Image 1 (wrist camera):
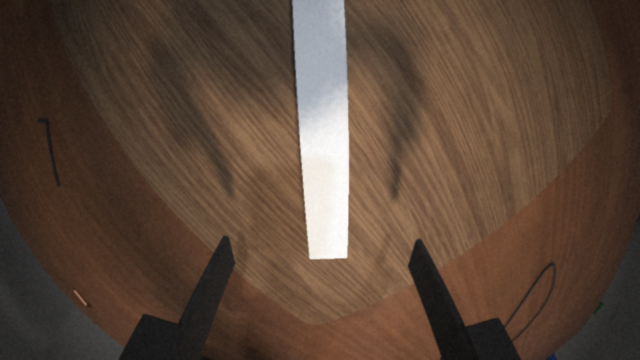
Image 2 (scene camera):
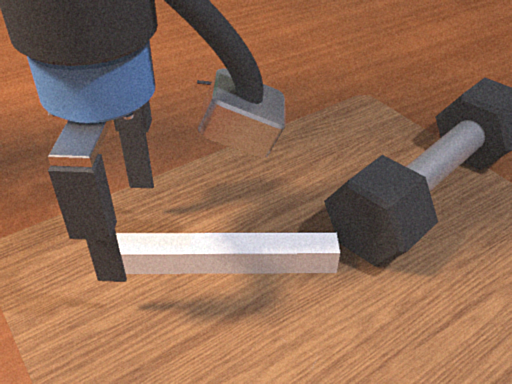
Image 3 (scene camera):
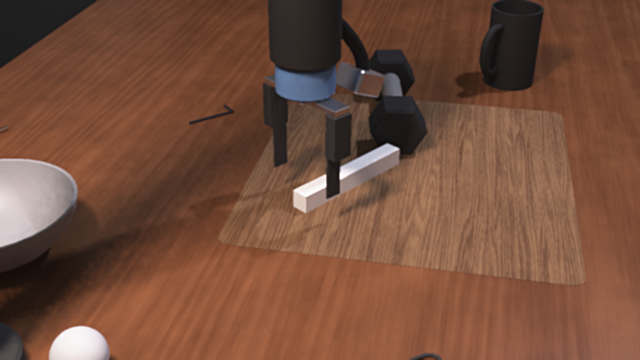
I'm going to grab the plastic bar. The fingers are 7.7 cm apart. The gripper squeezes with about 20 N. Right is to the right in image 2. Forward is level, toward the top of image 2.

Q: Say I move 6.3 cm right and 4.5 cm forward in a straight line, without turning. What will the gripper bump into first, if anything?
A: Nothing
